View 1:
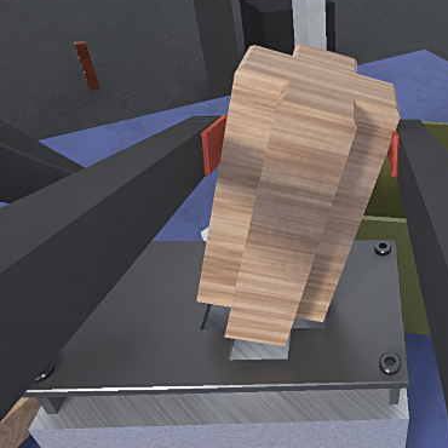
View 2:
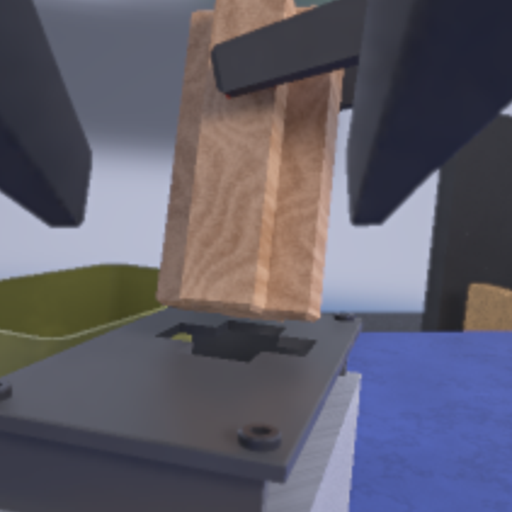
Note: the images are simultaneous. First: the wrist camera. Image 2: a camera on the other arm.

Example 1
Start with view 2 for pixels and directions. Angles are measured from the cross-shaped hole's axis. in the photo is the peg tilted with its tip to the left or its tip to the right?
left
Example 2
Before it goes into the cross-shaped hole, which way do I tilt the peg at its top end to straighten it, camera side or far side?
Camera side
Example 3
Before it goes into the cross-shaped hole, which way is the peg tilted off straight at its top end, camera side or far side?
Far side
